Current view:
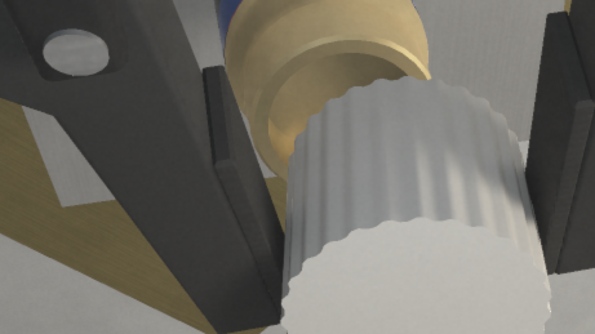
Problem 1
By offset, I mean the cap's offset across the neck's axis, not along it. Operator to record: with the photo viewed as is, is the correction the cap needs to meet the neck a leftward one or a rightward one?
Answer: Leftward

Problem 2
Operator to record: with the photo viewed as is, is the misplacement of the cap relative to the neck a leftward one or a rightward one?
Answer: Rightward

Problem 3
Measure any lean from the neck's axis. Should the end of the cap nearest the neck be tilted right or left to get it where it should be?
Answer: left
